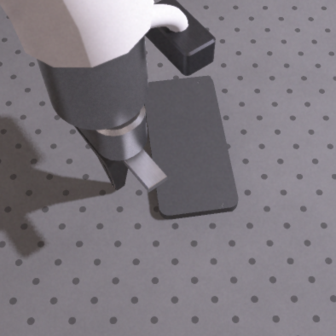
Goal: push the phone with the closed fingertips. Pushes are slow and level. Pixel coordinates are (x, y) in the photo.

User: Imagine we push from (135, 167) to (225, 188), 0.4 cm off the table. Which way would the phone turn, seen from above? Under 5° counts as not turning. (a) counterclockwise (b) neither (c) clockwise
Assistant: a
